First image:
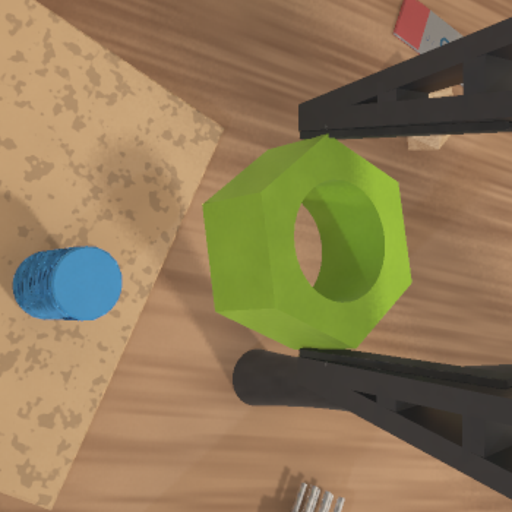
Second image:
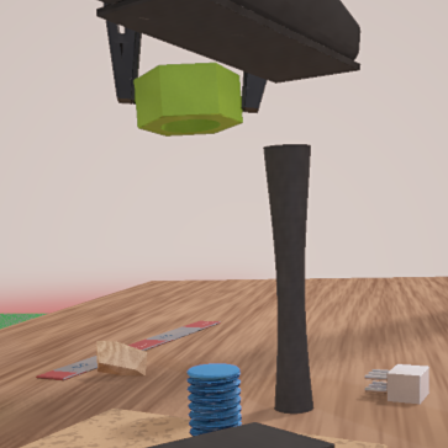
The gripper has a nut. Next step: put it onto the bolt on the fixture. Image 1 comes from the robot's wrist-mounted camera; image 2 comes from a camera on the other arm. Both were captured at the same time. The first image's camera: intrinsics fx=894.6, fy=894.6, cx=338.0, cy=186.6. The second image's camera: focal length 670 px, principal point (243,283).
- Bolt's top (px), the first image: (88,282)
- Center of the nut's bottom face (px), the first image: (279,248)
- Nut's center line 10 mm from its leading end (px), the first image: (324,242)
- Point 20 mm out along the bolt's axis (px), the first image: (130,281)
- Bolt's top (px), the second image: (213,369)
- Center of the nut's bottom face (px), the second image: (190,126)
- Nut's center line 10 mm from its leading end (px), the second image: (188,90)
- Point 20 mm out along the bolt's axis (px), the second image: (210,300)
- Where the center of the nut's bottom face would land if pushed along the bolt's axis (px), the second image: (200,369)
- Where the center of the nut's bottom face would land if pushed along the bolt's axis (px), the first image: (90,264)

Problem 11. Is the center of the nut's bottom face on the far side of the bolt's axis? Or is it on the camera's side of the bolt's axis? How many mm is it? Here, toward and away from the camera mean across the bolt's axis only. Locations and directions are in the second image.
0.7 mm to the far side

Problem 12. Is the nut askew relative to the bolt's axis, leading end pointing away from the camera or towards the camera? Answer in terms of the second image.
Towards

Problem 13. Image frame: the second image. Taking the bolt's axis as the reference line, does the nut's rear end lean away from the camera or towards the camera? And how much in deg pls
4.6 degrees away

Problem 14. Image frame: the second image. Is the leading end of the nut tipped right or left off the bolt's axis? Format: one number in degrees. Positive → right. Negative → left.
1.8

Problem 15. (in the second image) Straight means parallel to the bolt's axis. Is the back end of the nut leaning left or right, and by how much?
Left, 1.8°

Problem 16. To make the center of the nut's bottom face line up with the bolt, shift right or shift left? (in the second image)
Right
